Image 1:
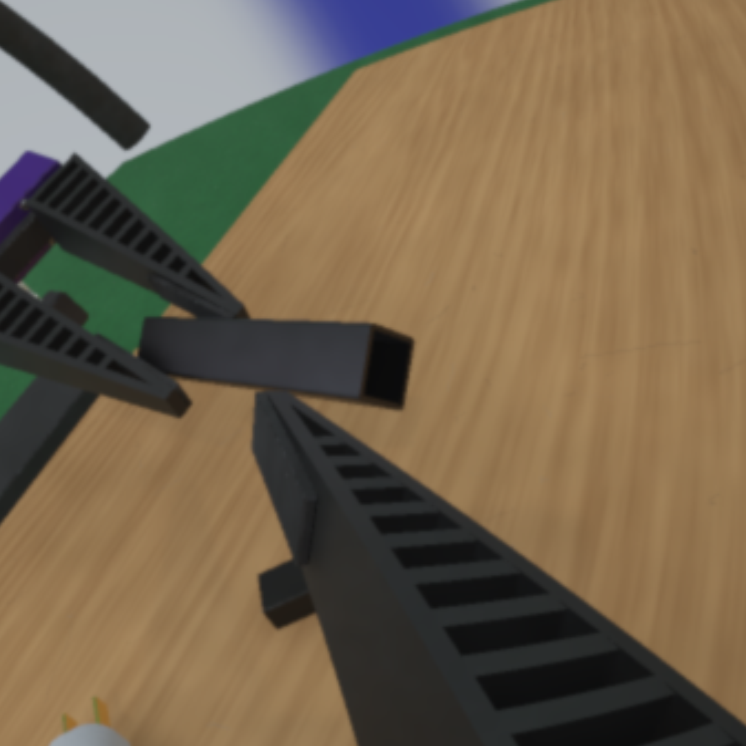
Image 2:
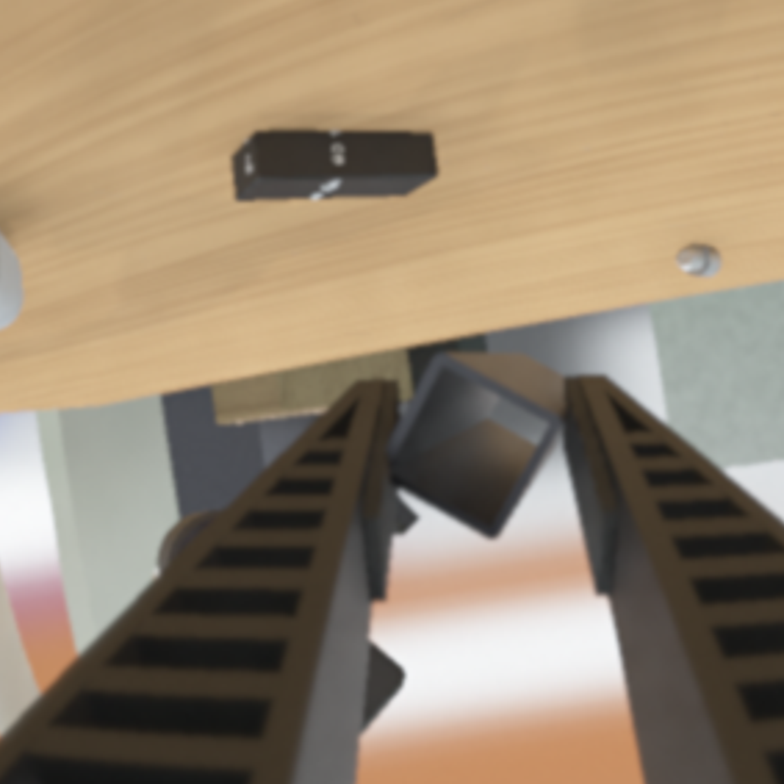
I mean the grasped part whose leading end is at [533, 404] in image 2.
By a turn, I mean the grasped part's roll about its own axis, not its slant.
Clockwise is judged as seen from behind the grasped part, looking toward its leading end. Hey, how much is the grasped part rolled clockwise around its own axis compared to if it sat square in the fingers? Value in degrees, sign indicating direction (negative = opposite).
29.5
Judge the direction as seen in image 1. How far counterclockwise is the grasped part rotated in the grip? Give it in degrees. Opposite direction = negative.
29.5
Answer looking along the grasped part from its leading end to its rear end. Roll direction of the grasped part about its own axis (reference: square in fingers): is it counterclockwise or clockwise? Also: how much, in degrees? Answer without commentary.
Counterclockwise, 29.5°
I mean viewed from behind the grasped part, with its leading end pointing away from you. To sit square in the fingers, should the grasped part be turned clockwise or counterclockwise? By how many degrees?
Counterclockwise, 29.5°
